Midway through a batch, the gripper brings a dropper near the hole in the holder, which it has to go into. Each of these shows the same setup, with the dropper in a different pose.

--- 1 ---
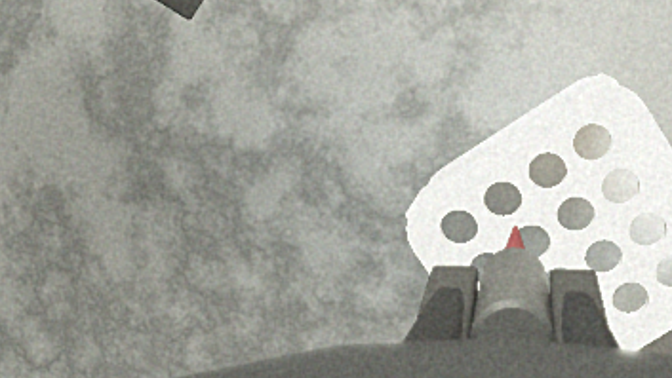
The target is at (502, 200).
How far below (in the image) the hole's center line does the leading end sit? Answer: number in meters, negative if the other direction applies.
-0.0043
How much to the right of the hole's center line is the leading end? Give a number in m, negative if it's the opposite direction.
+0.0047
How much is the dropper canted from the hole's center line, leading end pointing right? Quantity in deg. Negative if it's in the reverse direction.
-0.2
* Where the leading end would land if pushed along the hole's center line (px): (517, 187)

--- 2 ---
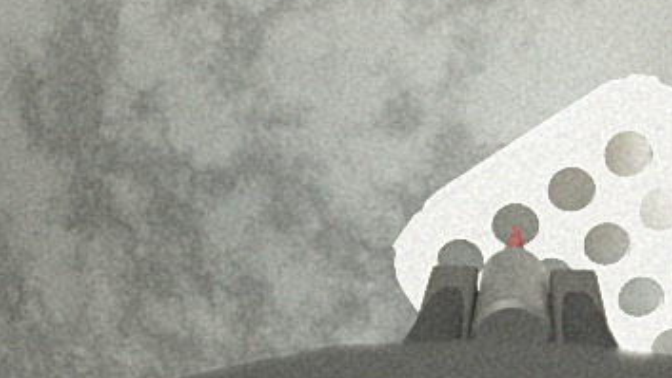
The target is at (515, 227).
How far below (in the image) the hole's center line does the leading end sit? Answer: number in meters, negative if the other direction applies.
0.0000
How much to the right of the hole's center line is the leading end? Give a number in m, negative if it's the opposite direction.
0.0000
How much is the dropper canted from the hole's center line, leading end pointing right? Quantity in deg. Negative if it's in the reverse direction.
0.0
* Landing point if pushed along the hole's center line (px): (515, 227)

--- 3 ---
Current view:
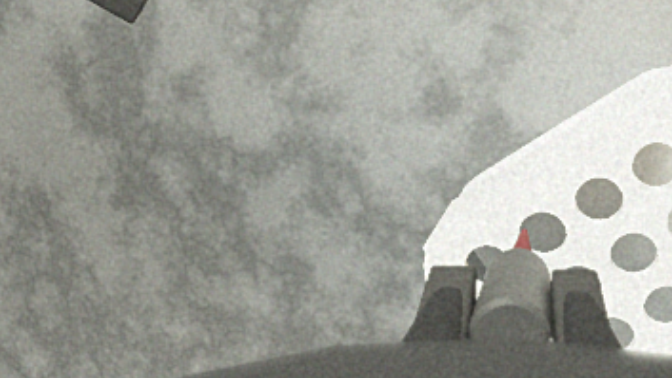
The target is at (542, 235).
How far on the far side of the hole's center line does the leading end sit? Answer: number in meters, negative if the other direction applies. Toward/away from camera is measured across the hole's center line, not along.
-0.0004
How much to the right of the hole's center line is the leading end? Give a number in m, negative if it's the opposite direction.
-0.0048
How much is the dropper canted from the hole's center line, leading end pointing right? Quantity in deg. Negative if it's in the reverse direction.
-1.7
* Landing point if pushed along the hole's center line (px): (525, 229)

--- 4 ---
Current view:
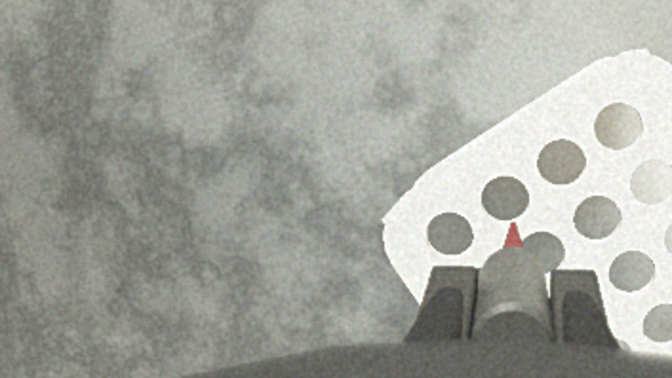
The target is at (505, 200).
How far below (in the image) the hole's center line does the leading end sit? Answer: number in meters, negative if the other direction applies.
+0.0062
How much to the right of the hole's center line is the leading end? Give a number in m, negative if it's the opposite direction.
+0.0022
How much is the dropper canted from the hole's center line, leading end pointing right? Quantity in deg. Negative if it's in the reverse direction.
-0.4
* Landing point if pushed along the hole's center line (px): (513, 223)

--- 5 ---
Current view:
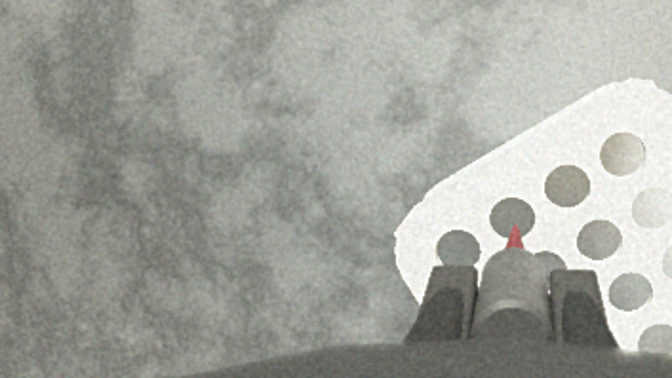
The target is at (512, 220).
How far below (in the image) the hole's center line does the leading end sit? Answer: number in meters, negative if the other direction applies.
+0.0001
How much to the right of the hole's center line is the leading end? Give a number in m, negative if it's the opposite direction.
+0.0009
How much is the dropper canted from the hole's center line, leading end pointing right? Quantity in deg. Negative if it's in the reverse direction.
0.0
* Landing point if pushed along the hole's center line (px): (515, 220)

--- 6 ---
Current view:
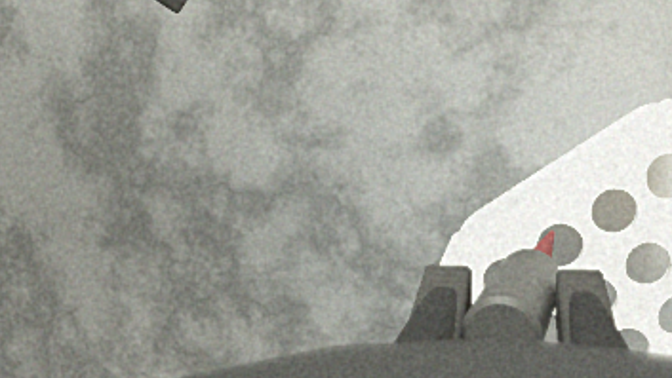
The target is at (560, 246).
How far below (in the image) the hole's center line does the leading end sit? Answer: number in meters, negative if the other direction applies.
-0.0050
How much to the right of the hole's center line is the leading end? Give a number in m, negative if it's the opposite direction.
-0.0026
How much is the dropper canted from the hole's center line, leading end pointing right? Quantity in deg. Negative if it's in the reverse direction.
+6.9
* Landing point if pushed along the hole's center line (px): (550, 228)

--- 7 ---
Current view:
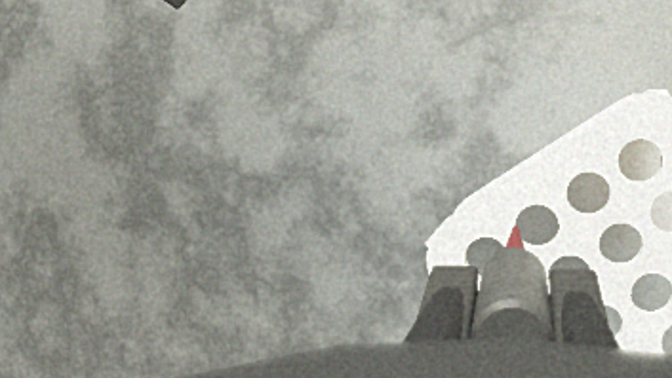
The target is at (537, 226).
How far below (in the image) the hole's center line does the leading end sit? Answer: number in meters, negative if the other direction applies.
-0.0032
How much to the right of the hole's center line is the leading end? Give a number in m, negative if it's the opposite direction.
-0.0050
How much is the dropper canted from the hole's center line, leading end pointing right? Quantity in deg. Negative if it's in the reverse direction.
-2.6
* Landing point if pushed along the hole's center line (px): (519, 215)

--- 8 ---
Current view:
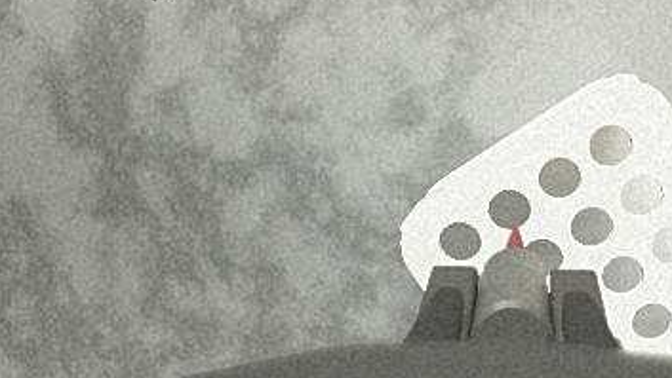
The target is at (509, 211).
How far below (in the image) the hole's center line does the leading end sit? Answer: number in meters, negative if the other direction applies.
-0.0003
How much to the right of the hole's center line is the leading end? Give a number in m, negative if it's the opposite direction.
+0.0020
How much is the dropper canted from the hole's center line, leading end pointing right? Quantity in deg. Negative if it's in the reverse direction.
0.0
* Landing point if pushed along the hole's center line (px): (516, 210)
